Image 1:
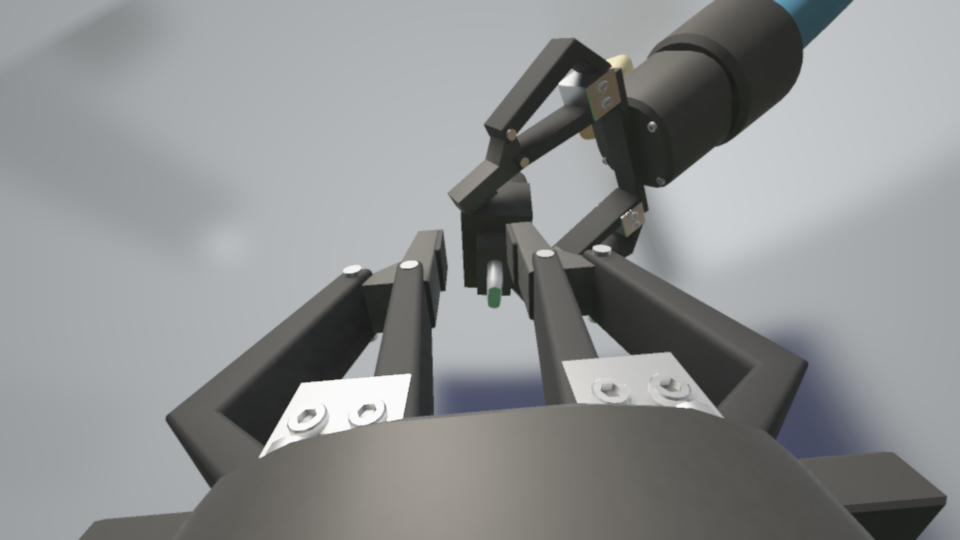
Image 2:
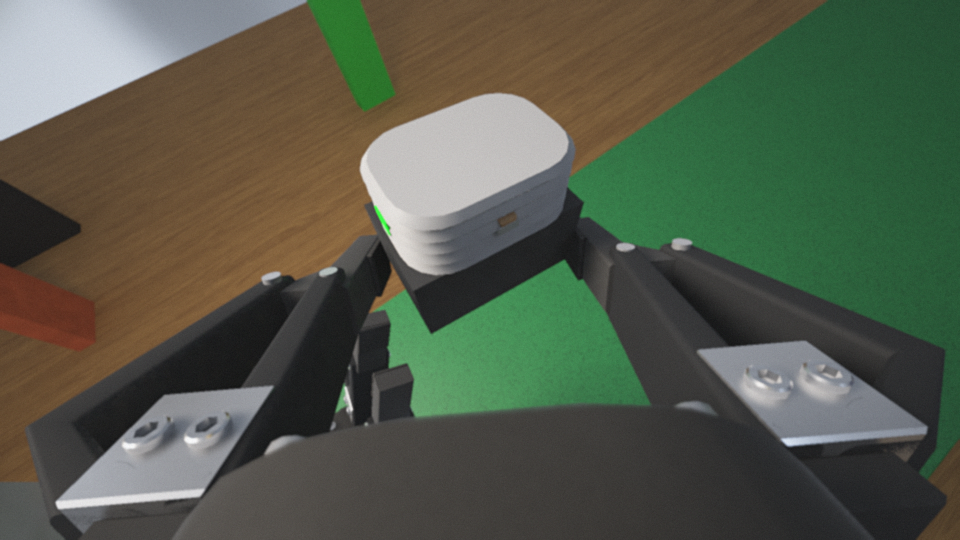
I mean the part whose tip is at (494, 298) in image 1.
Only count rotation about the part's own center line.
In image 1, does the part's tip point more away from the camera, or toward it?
toward
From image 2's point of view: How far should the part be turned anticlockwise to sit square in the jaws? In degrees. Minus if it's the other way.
-27
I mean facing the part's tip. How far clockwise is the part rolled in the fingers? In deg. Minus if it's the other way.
27
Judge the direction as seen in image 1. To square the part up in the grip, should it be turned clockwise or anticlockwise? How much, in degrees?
anticlockwise, 27°
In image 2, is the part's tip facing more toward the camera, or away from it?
away
